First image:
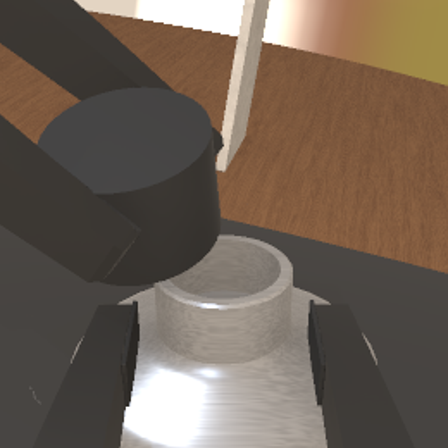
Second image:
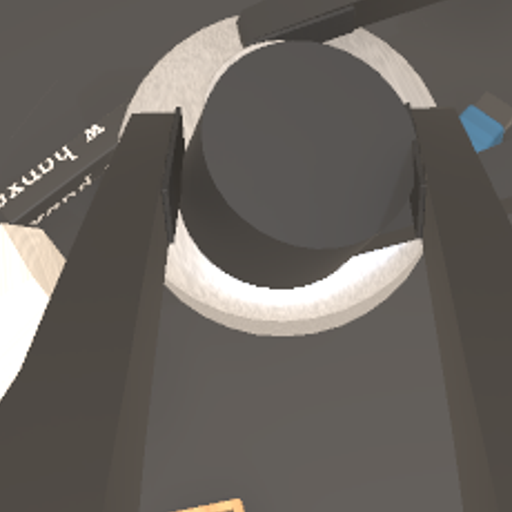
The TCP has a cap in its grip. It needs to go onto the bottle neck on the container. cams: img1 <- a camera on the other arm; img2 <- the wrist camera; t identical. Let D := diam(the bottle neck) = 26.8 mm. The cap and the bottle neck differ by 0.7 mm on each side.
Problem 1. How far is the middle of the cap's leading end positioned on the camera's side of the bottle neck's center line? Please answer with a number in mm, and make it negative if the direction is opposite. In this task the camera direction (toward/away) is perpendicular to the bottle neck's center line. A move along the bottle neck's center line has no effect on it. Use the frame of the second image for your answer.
+17.2
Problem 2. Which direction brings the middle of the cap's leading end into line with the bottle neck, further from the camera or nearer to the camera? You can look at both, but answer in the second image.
further
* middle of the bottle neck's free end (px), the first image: (223, 267)
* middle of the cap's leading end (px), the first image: (141, 228)
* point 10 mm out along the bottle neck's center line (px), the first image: (223, 221)
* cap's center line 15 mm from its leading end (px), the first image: (129, 168)
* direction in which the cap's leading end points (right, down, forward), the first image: [0.06, 0.62, 0.79]
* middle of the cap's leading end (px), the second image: (274, 194)
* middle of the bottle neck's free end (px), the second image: (278, 108)
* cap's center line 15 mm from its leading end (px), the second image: (298, 160)
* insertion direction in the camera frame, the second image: [-0.03, 0.34, 0.94]
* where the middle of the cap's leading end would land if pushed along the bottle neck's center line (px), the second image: (275, 204)
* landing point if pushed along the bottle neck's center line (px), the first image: (142, 250)
